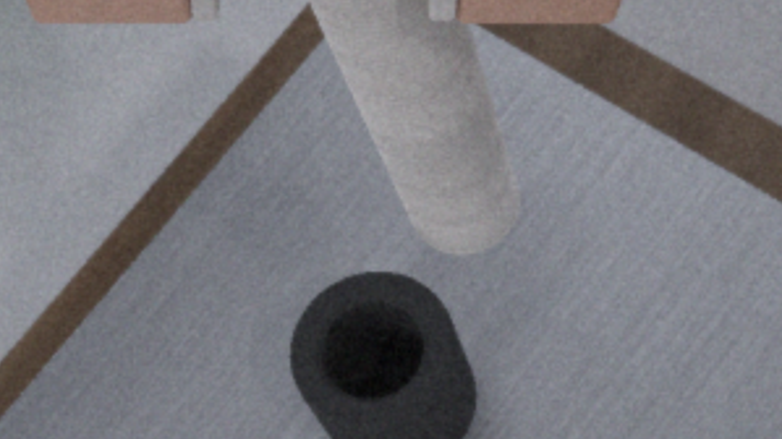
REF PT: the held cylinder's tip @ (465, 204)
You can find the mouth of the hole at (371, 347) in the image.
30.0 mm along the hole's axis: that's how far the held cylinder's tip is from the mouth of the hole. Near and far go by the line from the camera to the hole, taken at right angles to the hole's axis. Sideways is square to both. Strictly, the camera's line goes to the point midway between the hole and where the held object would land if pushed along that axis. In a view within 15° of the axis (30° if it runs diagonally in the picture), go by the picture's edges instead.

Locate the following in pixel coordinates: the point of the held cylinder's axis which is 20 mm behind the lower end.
(422, 93)
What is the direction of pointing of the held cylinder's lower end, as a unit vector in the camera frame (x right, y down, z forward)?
[0.22, 0.36, 0.91]
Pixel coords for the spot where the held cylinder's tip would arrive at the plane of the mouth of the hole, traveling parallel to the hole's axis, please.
(509, 339)
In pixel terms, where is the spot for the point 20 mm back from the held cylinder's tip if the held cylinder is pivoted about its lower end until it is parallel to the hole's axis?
(424, 81)
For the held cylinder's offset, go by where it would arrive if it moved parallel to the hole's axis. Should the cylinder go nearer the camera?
No
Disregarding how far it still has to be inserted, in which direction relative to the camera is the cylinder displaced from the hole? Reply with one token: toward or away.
toward
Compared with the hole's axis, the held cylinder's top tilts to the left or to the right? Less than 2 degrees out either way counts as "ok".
ok
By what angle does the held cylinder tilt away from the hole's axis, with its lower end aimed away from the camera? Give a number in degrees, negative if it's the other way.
2
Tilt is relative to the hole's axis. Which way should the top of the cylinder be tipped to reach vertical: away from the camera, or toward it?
away
